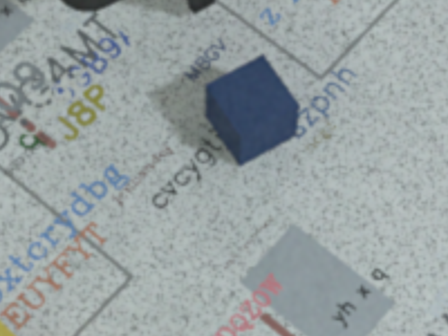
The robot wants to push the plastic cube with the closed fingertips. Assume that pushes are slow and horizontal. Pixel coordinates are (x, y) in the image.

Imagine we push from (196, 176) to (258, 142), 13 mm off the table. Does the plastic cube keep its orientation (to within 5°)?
No.
